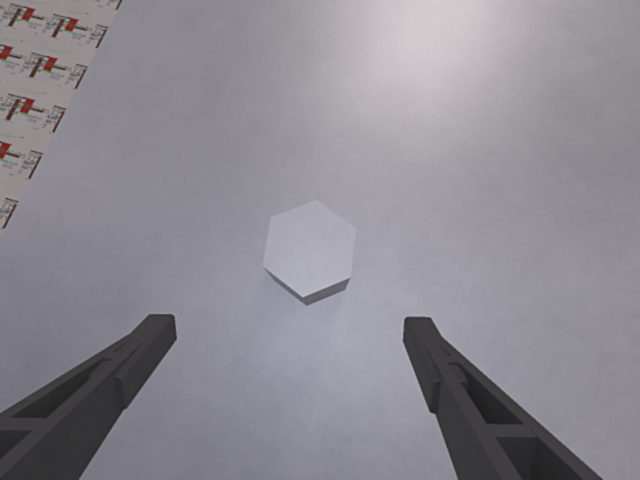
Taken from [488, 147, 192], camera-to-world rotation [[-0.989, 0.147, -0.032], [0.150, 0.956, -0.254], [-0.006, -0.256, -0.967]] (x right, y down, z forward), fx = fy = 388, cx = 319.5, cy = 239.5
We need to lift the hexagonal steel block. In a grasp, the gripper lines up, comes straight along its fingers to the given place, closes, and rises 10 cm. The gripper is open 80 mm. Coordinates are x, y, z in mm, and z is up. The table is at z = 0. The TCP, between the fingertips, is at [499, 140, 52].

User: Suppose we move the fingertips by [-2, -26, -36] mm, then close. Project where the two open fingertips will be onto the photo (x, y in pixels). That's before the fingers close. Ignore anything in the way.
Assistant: [206, 272] and [380, 274]

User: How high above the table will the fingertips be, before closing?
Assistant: 15 mm

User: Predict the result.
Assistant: It's held firmly, and lifts cleanly.

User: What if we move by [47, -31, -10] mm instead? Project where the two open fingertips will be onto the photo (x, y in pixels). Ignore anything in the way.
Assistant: [61, 266] and [263, 268]

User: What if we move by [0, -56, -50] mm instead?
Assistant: [205, 220] and [361, 221]
